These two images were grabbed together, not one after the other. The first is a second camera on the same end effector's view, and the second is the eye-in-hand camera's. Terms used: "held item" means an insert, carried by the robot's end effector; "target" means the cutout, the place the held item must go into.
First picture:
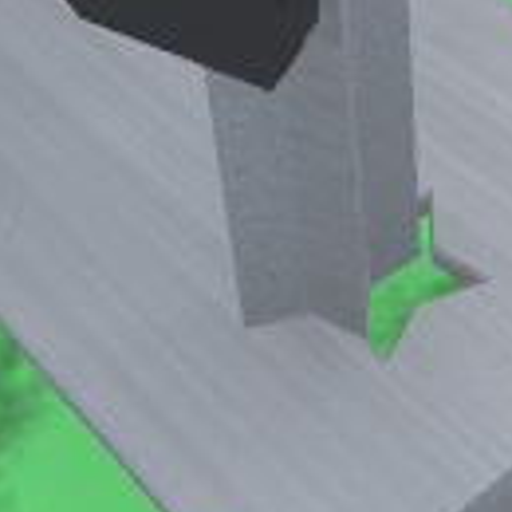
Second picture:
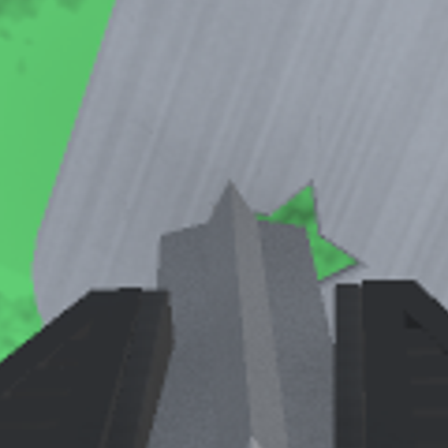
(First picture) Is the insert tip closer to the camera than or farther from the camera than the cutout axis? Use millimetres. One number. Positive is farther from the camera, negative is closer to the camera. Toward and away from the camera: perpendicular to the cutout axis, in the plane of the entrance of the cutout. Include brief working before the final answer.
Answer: The first picture: tip at (320, 277), cutout at (374, 267)
The second picture: tip at (234, 251), cutout at (280, 260)
Let g be the gap along the axis, d the offset away from the first picture's camera, and s the offset to the right in the first picture
s ≈ -4.4 mm
In the first picture it looks 0.1 mm out along the axis: 0.64 g + 0.76 d + 0.02 s = 0.1
In the second picture it looks -0.1 mm out along the axis: 0.27 g - 0.72 d + 0.64 s = -0.1
Solving: g = 3.3 mm, d = -2.5 mm
=> -2.5
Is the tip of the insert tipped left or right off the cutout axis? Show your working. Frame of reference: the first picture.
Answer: Tip at (320, 277)
20 mm back along its center line: (299, 82)
If it were straight, that would be at (273, 96)
The difference has a component of 28.3 px right
At about 14.31 px/mm, that's 28.3 / 14.31 = 2.0 mm
Its tail end leans asin(2.0 / 20) = 6° that way, so its tip points left
=> left
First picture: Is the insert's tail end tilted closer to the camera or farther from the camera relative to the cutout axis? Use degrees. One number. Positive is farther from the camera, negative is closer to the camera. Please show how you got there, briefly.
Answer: If it were straight, the insert would be seen about 40° from end-on
It's seen about 43° from end-on
Its tail end leans 43 - 40 = 3° farther from the camera, so its tip points closer to the camera
=> 3
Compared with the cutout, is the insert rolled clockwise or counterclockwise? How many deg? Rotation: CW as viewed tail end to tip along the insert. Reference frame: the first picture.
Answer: counterclockwise, 24°
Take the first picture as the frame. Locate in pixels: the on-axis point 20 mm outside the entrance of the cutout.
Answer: (335, 91)
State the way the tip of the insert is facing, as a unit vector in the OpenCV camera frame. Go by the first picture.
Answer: [0.10, 0.77, 0.63]
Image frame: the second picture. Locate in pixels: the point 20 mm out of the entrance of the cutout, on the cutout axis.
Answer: (271, 315)
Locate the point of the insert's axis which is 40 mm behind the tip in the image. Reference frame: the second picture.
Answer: (247, 403)
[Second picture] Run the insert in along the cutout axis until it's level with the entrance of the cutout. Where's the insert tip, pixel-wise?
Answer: (236, 243)
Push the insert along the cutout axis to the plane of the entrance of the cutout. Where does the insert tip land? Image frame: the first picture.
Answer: (327, 303)
